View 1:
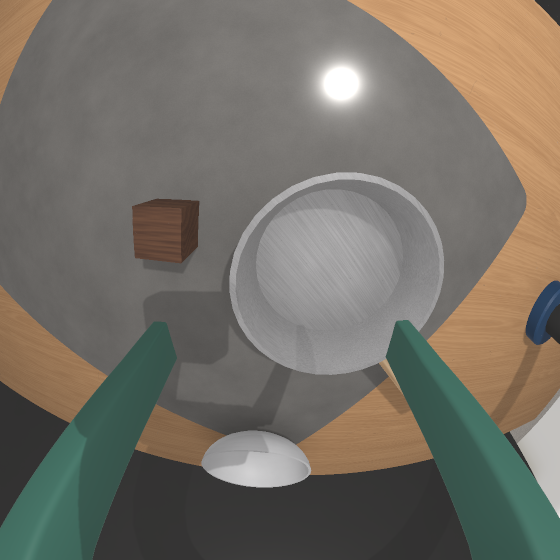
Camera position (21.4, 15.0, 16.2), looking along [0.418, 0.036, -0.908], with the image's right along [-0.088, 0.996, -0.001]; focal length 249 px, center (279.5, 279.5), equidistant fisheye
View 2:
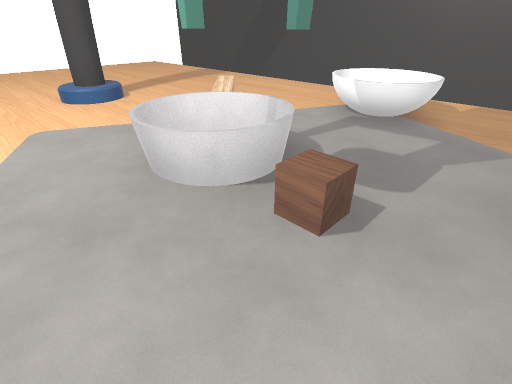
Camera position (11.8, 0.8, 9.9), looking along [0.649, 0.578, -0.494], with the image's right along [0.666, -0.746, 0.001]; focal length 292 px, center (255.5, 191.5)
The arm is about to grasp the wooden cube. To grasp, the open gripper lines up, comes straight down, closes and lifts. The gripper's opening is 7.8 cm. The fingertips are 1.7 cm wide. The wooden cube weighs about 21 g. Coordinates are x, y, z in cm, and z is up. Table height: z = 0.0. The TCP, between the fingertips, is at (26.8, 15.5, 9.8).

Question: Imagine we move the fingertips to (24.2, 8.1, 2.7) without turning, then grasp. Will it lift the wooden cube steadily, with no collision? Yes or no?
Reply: Yes

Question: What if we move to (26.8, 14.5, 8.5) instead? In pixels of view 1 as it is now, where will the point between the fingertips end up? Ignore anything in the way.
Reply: (252, 321)

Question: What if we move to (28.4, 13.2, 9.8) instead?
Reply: (215, 371)
